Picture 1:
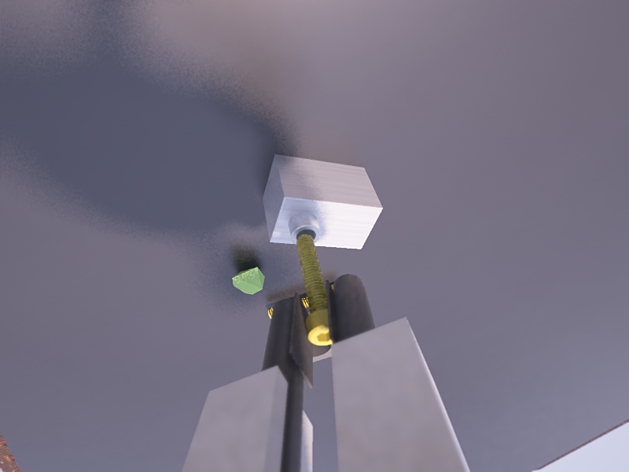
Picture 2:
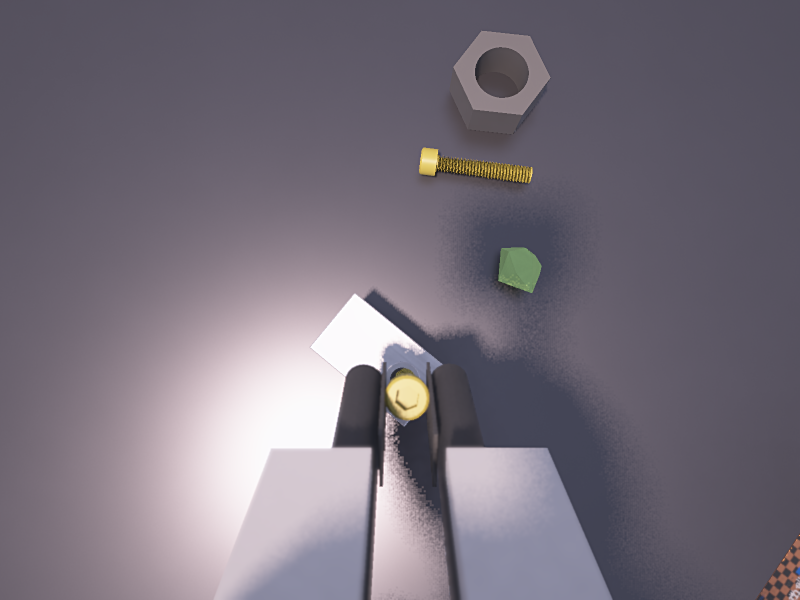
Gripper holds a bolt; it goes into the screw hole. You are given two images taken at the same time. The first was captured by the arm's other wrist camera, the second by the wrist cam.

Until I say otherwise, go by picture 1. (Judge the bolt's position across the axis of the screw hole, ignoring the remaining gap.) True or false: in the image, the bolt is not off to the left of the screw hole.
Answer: False

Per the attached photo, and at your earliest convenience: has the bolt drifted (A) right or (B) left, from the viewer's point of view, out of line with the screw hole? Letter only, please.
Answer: B

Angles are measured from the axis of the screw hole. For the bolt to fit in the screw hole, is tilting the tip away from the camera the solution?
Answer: No

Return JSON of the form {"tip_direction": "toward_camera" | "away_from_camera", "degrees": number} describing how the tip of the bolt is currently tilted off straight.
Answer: {"tip_direction": "away_from_camera", "degrees": 4}

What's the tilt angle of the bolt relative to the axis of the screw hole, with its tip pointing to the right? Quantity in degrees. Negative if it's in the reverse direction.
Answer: 1

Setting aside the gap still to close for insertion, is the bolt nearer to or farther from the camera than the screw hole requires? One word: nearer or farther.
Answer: farther

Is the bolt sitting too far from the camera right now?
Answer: Yes

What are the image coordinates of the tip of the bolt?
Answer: (304, 240)

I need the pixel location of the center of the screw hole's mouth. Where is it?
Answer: (306, 236)

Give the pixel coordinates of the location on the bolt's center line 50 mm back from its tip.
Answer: (324, 331)

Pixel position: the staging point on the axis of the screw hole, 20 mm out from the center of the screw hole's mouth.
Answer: (314, 269)

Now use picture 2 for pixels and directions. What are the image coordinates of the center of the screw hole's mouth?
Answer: (402, 379)

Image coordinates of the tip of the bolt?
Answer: (405, 378)

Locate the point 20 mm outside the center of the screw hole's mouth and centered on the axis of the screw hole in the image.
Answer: (402, 381)

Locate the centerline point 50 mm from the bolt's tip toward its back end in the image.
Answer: (406, 397)

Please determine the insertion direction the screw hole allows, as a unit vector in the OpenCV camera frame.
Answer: [0.00, 0.12, 0.99]

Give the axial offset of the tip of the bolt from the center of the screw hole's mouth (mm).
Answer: 1.6 mm

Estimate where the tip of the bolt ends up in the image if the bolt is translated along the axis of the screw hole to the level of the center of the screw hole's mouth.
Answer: (405, 378)

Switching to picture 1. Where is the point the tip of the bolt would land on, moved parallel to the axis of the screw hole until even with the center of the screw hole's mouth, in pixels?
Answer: (304, 238)
